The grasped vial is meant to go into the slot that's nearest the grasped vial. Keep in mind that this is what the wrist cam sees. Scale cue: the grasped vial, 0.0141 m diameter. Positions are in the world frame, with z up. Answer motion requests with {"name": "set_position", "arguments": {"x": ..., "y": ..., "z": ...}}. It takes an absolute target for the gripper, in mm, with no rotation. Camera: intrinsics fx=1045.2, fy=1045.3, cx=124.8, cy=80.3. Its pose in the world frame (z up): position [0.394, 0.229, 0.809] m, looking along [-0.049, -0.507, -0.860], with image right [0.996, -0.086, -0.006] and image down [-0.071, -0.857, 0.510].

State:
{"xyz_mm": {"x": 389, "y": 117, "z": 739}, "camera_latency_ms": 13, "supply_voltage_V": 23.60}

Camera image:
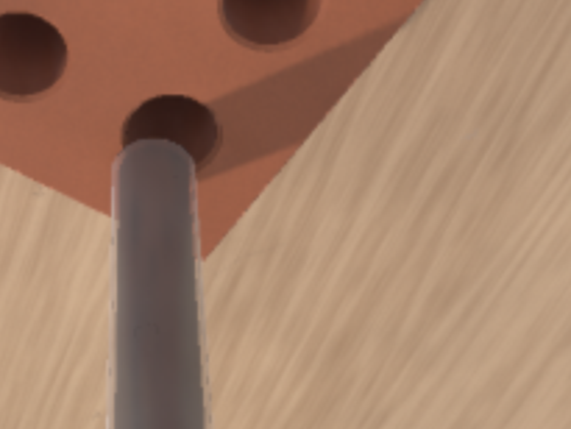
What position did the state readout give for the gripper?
{"x": 389, "y": 117, "z": 739}
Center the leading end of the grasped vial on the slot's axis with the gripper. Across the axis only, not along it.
{"name": "set_position", "arguments": {"x": 393, "y": 122, "z": 739}}
